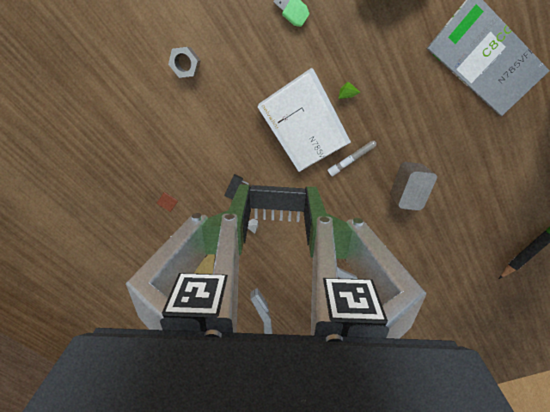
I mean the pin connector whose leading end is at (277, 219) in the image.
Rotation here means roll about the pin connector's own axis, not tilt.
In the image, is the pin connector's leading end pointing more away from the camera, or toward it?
away
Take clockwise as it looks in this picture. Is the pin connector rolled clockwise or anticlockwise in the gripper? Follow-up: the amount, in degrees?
4 deg clockwise
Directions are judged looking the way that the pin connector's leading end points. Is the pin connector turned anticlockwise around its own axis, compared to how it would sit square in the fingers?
no
